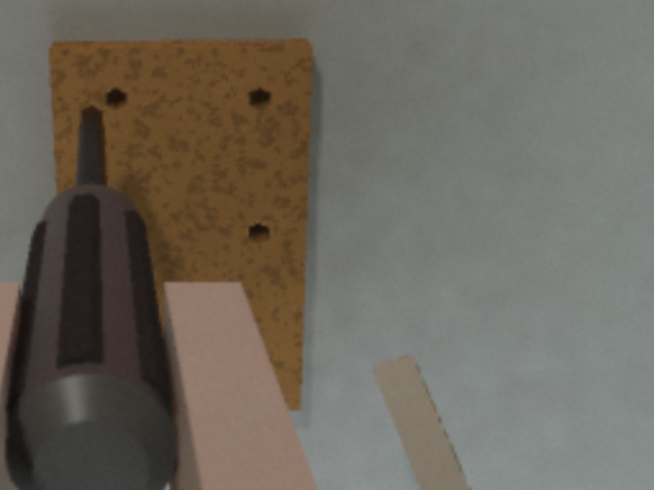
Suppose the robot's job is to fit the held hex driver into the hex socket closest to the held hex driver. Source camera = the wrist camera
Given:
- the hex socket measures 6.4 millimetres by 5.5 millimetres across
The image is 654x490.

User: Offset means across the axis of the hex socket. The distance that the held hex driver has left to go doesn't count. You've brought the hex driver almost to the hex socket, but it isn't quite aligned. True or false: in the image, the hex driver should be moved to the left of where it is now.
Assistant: False
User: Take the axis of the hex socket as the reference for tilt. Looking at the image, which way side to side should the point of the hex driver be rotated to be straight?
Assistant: Right
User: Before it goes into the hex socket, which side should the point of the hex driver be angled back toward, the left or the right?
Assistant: It should be angled back toward the right.
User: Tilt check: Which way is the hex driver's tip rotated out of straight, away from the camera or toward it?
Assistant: The tip is rotated 6° away from the camera.
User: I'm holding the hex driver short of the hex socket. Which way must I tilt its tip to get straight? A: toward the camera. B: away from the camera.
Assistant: A
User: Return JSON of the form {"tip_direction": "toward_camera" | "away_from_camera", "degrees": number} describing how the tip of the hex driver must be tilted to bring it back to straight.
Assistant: {"tip_direction": "toward_camera", "degrees": 6}
